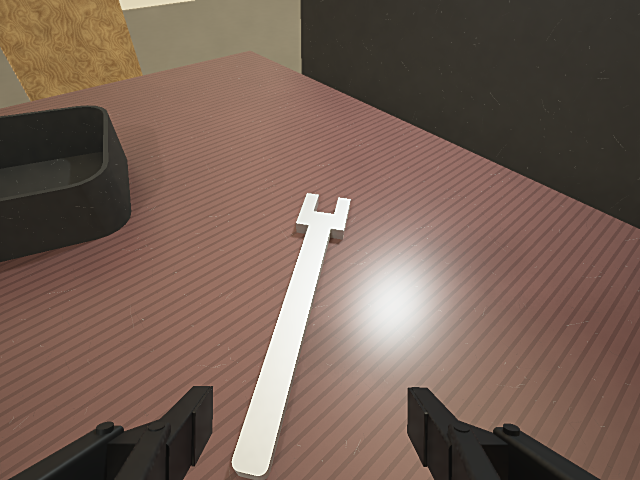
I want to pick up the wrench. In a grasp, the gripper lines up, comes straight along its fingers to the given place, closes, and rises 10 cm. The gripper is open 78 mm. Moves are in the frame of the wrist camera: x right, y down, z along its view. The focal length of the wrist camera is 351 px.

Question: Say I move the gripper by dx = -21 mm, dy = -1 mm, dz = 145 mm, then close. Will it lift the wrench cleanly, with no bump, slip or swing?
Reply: No.

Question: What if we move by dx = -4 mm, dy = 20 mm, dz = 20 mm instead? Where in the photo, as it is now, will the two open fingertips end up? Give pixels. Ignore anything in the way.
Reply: (218, 432) and (388, 432)

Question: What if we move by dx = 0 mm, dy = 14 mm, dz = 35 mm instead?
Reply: (234, 404) and (390, 405)

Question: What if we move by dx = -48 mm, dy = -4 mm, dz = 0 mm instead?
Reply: (93, 399) and (288, 400)

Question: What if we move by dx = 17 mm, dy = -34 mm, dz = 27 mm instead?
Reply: (265, 310) and (428, 311)

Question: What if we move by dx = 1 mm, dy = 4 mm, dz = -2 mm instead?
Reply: (214, 422) and (411, 423)

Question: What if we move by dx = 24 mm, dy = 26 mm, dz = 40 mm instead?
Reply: (283, 423) and (434, 424)

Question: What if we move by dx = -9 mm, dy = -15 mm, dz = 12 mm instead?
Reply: (199, 360) and (379, 362)

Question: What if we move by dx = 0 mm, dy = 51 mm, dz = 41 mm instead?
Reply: (237, 469) and (387, 469)
